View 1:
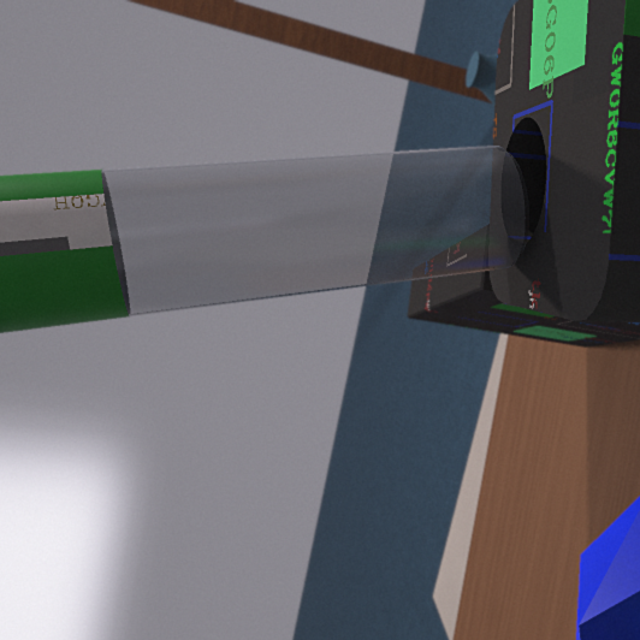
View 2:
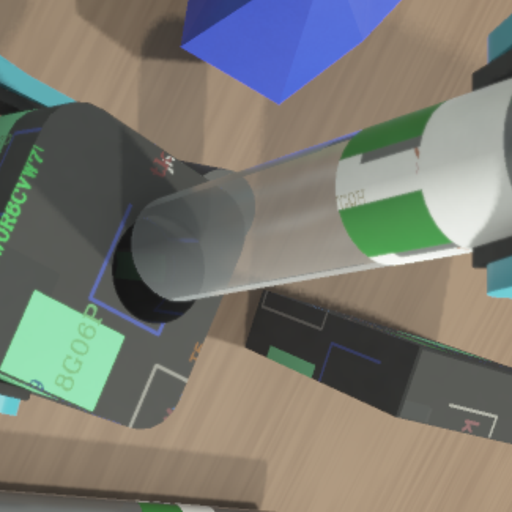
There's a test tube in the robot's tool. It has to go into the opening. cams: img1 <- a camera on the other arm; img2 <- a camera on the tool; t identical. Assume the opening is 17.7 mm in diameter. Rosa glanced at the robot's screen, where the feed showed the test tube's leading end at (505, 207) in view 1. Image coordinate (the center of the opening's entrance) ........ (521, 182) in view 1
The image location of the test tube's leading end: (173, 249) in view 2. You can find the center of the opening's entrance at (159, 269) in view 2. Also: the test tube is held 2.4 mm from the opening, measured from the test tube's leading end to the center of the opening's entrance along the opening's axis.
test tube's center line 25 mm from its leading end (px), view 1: (326, 224)
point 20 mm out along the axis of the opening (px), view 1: (379, 172)
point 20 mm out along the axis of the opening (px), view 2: (230, 275)
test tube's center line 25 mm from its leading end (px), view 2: (267, 225)
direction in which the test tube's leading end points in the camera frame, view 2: [-0.57, 0.00, 0.82]
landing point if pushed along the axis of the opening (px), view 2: (166, 249)
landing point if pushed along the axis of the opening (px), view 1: (521, 208)
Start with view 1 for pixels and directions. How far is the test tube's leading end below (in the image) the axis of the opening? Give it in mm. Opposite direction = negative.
3.5
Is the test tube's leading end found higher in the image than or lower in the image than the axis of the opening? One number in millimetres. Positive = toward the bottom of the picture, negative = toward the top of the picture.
3.5
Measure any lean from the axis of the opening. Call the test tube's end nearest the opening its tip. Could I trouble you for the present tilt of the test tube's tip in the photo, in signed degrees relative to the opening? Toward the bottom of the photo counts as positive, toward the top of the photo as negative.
-8.1°
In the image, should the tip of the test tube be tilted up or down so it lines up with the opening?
down
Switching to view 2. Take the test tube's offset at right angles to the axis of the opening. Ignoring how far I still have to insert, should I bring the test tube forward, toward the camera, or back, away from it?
I should bring it forward.
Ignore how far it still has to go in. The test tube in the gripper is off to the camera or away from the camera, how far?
Away from the camera, 1.0 mm.
